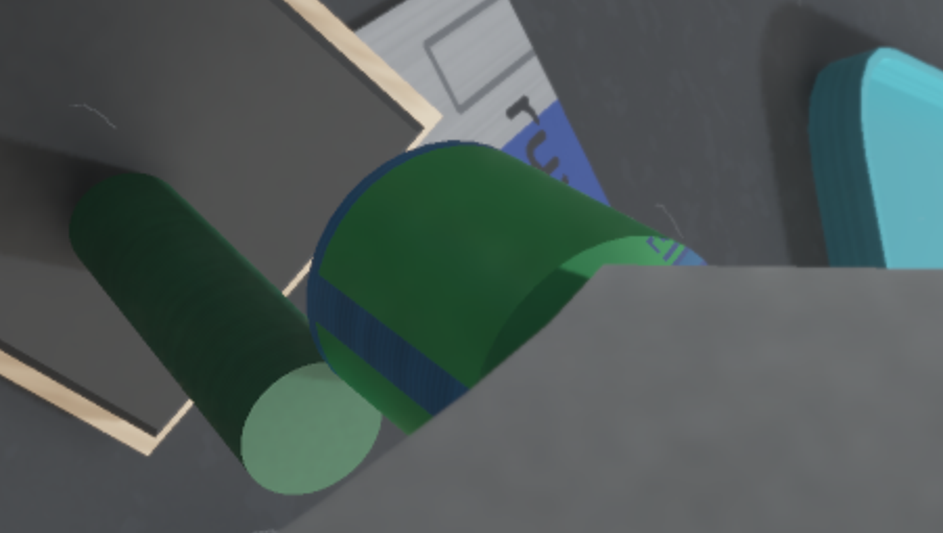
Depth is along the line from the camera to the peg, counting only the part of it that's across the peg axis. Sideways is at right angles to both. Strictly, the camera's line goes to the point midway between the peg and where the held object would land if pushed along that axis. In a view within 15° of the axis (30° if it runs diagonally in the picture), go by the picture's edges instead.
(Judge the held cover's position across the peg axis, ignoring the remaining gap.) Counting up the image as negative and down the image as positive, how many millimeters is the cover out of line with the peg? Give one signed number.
-12.9 mm

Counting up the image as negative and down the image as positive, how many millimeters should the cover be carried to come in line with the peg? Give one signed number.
+12.9 mm

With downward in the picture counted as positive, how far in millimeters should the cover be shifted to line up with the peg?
+12.9 mm

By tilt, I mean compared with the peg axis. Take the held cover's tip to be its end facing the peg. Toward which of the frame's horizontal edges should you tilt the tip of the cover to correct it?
Toward the top edge

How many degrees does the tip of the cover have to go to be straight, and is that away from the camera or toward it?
2°, away from the camera

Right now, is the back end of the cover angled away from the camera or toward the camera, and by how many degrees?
Away from the camera, 2 degrees

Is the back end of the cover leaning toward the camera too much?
No
